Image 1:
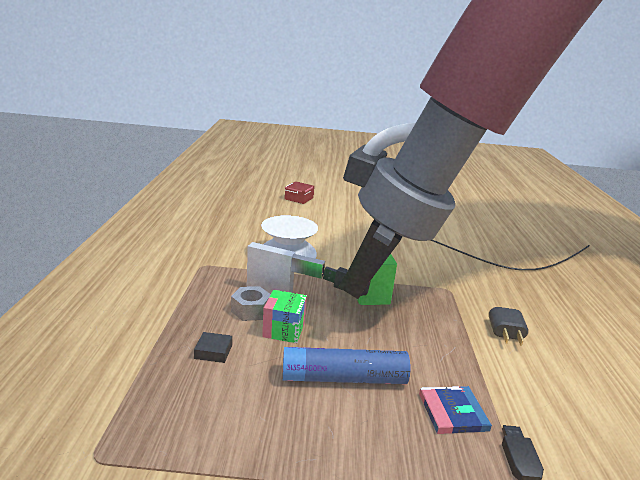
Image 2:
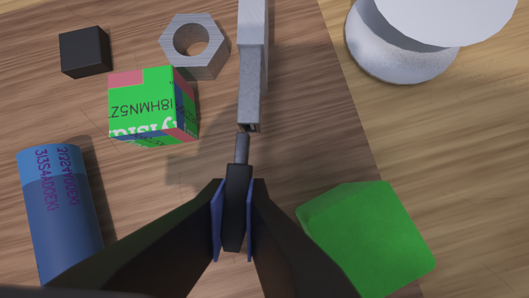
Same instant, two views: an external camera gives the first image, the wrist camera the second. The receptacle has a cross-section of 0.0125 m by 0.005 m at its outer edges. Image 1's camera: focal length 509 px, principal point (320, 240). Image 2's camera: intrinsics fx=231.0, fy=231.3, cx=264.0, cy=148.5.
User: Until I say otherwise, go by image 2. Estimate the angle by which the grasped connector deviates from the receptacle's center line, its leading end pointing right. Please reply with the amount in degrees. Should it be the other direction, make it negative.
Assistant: 3

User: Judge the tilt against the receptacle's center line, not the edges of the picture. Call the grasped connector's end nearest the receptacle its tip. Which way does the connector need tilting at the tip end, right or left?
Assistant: Left

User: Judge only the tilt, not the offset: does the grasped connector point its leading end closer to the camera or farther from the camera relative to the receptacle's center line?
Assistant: Closer

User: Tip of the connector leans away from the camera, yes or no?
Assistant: No
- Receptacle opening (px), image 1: (323, 269)
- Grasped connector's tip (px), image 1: (324, 272)
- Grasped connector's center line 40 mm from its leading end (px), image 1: (364, 286)
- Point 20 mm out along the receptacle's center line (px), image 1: (343, 274)
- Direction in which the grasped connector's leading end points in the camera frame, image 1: [-0.91, -0.31, 0.29]
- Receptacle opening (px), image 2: (249, 128)
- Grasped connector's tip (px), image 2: (244, 134)
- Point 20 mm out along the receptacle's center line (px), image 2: (248, 178)
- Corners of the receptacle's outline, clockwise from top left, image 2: (241, 123), (254, 124), (257, 132), (245, 131)
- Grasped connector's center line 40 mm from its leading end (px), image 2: (234, 236)
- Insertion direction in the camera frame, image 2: [0.02, -0.99, 0.17]
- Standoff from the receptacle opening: 2 mm
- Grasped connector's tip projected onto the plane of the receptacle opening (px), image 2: (244, 128)
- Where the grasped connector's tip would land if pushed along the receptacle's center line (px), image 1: (322, 272)
